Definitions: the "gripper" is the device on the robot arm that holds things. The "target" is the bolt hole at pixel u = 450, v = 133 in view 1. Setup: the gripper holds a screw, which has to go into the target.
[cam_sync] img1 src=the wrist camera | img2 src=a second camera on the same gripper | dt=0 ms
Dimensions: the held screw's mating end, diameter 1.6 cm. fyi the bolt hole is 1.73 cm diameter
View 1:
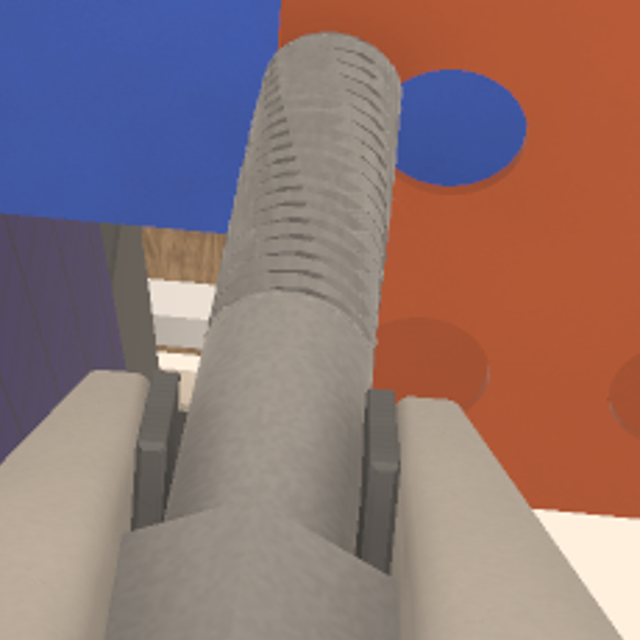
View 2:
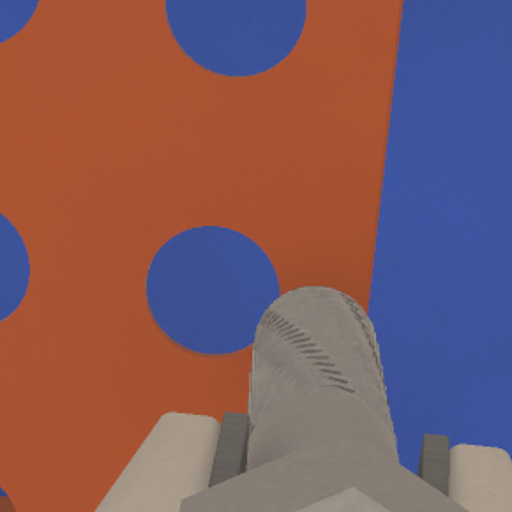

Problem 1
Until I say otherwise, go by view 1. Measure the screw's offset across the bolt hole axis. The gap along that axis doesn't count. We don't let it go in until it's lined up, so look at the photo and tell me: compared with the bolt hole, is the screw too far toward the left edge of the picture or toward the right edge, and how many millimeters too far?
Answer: Toward the left edge, 13.3 mm

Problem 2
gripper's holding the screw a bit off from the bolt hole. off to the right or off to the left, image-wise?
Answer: to the left

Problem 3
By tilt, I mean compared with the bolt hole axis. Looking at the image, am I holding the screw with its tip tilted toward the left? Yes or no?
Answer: No

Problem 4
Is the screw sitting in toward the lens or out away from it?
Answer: in
